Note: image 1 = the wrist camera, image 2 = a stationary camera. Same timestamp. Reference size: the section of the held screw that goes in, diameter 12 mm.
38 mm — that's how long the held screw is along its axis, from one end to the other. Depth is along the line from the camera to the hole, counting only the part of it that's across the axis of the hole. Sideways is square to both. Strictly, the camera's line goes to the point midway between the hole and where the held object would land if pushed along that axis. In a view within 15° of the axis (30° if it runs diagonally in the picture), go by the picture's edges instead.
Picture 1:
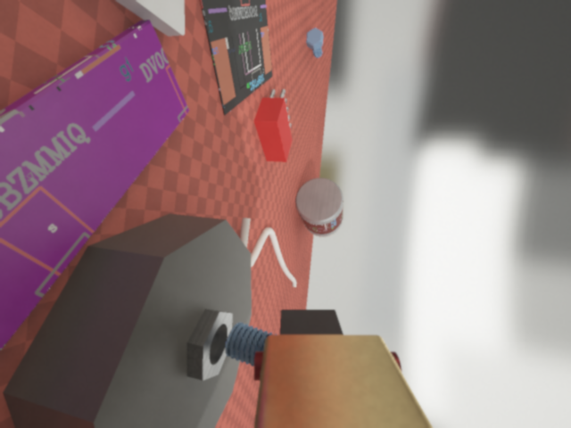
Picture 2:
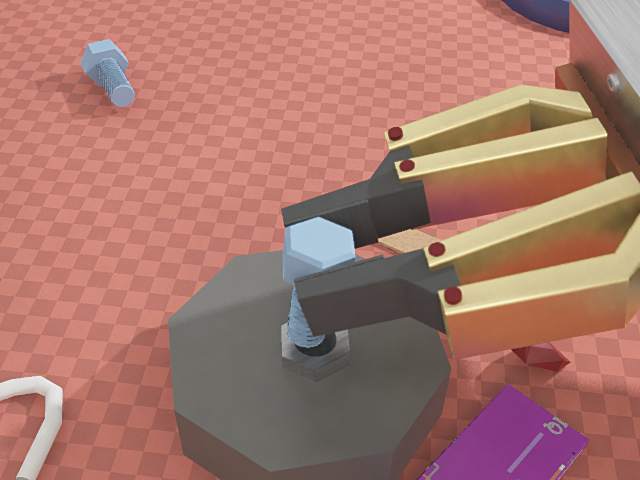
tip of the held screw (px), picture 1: (233, 338)
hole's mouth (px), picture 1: (219, 343)
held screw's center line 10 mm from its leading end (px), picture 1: (259, 347)
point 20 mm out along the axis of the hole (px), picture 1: (274, 356)
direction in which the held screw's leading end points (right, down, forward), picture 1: [-0.93, -0.17, 0.32]
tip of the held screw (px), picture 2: (305, 333)
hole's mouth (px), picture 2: (315, 339)
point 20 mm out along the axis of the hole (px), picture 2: (315, 296)
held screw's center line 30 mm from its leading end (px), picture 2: (317, 260)
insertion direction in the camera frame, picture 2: [-0.01, 0.71, 0.70]
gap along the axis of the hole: 4.1 mm
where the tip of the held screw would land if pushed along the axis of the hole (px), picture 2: (305, 342)
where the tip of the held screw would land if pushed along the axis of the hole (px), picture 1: (223, 336)
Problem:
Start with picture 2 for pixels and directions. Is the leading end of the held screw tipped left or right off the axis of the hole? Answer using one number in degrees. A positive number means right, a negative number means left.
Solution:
-6.2
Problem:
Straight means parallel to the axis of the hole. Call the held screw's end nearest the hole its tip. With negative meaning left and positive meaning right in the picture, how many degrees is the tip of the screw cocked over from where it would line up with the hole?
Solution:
-6.2°
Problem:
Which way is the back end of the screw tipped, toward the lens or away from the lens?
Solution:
Away from the lens
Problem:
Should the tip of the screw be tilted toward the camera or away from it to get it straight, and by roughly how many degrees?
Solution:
Away from the camera, 3.7°
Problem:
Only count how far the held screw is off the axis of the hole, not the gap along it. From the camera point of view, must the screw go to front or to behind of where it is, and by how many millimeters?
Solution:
To behind, 1.1 mm
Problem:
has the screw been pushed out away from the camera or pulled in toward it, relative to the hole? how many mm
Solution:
pulled in toward the camera, 1.1 mm
